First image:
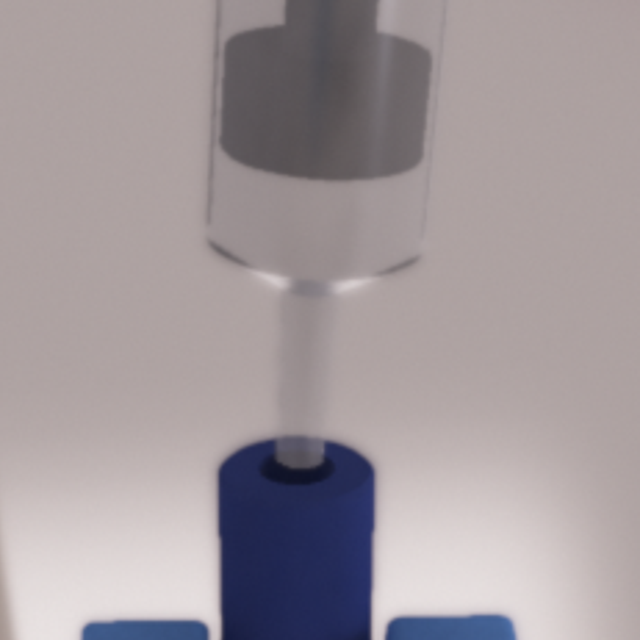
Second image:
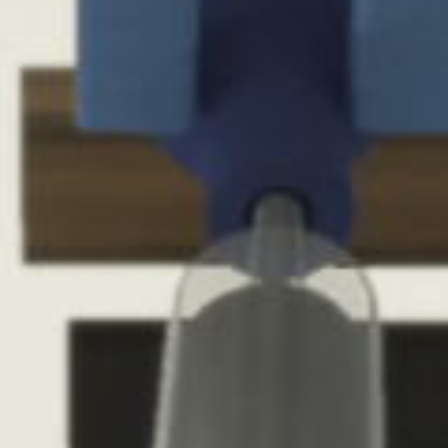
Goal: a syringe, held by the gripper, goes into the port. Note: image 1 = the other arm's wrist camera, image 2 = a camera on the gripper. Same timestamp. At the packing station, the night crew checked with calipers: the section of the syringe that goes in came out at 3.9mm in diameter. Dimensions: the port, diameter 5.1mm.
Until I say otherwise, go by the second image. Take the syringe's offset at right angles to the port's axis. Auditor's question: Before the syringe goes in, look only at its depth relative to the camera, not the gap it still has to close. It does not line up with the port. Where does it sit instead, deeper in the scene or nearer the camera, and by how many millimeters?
Nearer the camera, 1 mm
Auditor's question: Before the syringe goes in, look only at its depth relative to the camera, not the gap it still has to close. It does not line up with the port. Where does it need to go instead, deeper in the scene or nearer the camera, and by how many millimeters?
Deeper in the scene, 1 mm
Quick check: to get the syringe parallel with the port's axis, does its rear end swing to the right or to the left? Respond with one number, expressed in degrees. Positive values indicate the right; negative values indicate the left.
3
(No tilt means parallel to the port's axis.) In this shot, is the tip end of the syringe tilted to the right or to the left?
It's tilted to the right.
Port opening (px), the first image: [296, 467]
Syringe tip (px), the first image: [299, 457]
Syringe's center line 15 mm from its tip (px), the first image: [314, 238]
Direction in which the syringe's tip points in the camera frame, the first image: [-0.05, 0.90, 0.43]
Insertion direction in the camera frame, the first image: [0.01, 0.90, 0.43]
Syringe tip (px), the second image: [278, 213]
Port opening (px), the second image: [279, 219]
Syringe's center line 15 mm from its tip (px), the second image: [274, 321]
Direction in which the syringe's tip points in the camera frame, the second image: [0.07, -0.55, 0.83]
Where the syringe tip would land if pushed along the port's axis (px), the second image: [278, 205]
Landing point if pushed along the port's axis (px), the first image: [298, 474]
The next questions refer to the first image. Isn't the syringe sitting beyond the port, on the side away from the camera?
No
